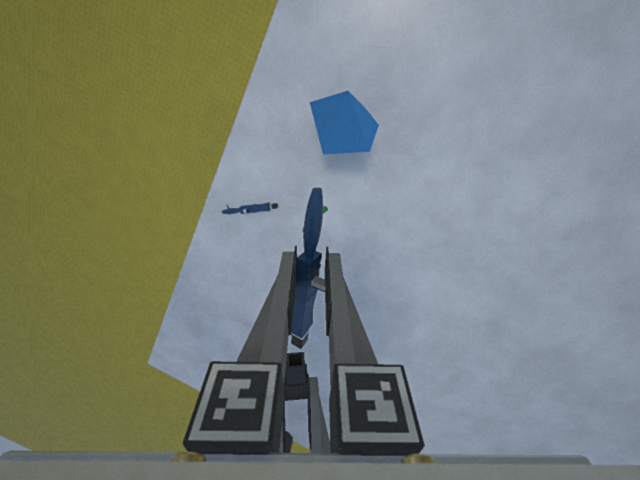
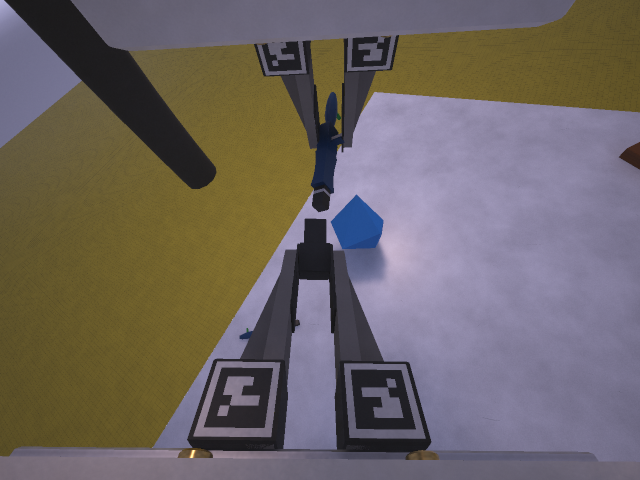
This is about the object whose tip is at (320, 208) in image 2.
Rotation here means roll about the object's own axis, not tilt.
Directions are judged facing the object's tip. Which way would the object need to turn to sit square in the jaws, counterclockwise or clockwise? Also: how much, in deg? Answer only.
clockwise, 29 degrees
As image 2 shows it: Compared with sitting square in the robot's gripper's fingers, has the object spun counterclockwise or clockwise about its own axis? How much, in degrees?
counterclockwise, 29 degrees
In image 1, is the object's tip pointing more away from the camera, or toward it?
away
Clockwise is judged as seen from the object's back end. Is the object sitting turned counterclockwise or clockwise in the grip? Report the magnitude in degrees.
clockwise, 29 degrees
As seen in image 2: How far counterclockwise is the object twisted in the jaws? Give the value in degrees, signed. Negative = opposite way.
29
